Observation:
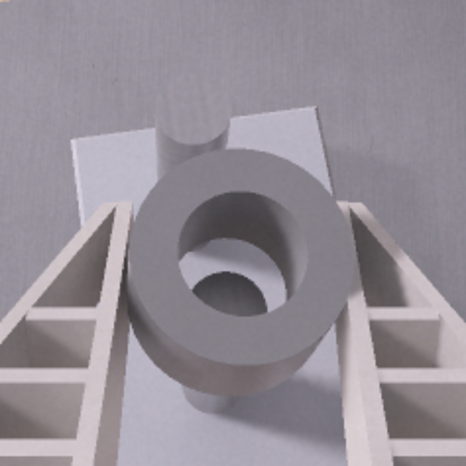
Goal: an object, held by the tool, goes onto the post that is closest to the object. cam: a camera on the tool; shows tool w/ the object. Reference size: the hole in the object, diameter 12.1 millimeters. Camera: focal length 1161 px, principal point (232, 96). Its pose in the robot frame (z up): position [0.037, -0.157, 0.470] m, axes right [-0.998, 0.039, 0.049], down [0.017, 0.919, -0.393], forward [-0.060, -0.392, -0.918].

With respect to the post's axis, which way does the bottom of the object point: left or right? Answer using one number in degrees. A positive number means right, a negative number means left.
-3
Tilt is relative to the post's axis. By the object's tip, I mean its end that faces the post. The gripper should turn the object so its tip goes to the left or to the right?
So the tip goes to the right.
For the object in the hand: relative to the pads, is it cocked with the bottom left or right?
left
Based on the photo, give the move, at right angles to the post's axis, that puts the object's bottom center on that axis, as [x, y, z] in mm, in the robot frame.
[-0.3, -0.3, 0.0]
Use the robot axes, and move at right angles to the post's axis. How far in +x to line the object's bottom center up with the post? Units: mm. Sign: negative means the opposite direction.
-0.3
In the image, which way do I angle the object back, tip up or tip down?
Tip up
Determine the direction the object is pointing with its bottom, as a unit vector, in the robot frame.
[0.06, 0.05, -1.00]
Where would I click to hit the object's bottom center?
(227, 294)
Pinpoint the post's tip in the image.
(226, 311)
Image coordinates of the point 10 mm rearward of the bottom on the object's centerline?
(238, 264)
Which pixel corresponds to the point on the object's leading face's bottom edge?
(228, 396)
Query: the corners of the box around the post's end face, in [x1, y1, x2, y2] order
[185, 271, 267, 353]
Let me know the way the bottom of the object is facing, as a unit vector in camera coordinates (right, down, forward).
[-0.11, 0.44, 0.89]
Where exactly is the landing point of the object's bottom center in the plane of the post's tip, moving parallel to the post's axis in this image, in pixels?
(224, 314)
